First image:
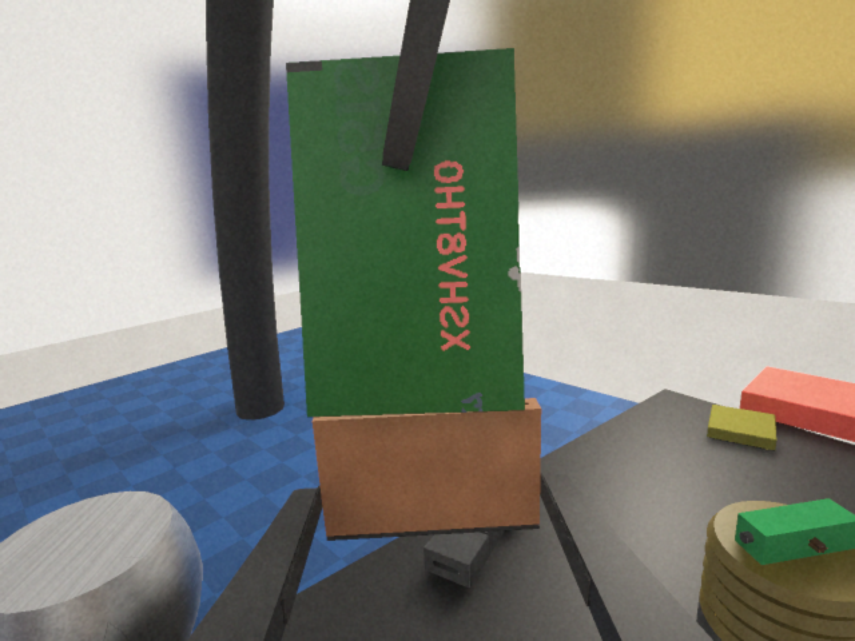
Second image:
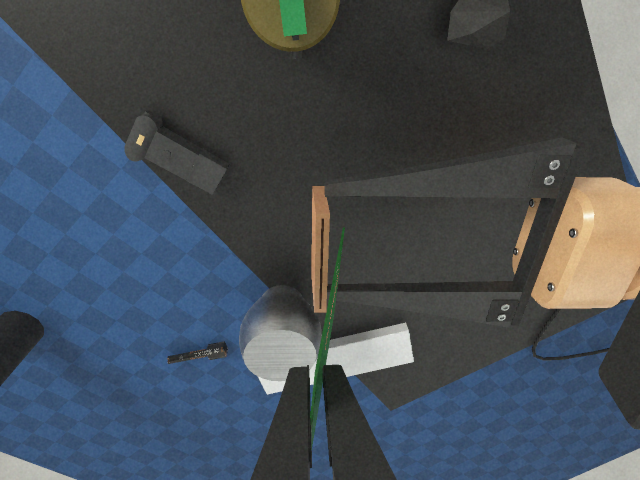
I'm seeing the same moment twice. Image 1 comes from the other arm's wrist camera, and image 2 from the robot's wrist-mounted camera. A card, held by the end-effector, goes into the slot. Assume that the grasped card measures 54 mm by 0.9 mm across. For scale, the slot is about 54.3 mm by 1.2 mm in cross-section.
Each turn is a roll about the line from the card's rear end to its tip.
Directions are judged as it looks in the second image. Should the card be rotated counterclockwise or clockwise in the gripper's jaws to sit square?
Counterclockwise

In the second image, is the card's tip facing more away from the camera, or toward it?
Away

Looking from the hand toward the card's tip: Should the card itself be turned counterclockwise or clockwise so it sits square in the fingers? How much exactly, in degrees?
6° counterclockwise

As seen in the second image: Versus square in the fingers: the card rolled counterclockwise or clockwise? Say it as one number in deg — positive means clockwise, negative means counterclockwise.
6

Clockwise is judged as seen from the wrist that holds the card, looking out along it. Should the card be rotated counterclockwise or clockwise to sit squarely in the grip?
Counterclockwise
